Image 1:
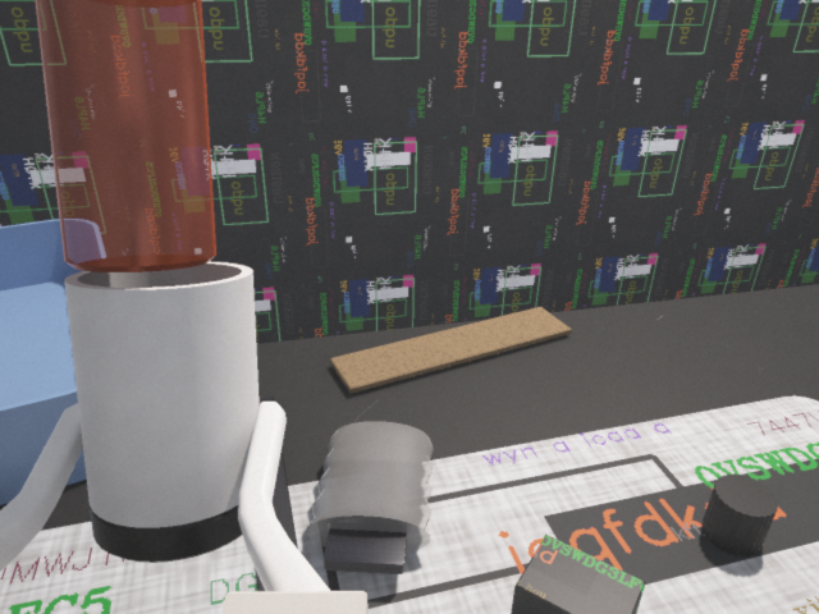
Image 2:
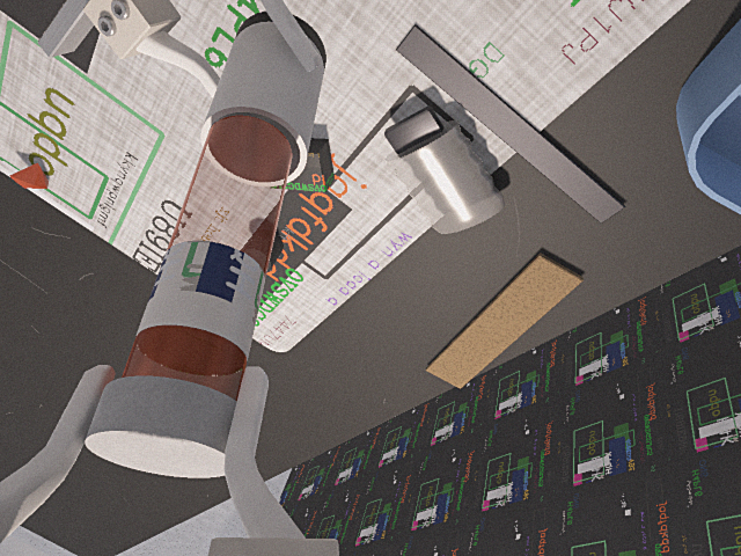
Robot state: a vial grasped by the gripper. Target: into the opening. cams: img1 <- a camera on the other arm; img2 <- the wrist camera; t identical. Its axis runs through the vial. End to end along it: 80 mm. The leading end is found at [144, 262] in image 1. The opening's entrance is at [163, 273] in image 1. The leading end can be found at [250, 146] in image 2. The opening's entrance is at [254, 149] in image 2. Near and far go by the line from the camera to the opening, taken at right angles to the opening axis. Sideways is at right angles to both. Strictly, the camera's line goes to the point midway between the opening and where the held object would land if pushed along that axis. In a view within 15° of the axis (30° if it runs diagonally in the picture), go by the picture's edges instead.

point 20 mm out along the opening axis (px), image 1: [153, 144]
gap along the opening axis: 2.1 mm
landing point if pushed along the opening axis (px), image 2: [252, 141]
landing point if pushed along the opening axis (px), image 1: [145, 276]

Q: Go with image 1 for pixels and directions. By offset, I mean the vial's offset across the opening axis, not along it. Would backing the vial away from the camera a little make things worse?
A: No

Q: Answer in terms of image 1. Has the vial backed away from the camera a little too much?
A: No
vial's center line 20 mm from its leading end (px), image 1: [132, 129]

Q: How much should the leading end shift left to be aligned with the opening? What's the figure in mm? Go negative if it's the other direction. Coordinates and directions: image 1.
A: -2.7

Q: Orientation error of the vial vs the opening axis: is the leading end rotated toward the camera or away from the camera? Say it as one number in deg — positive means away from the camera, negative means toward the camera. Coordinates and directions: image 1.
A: 0

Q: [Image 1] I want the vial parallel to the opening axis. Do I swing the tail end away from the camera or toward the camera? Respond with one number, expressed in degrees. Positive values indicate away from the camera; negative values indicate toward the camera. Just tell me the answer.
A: 0
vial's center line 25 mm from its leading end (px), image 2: [229, 221]
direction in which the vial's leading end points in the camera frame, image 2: [0.08, -0.82, 0.57]
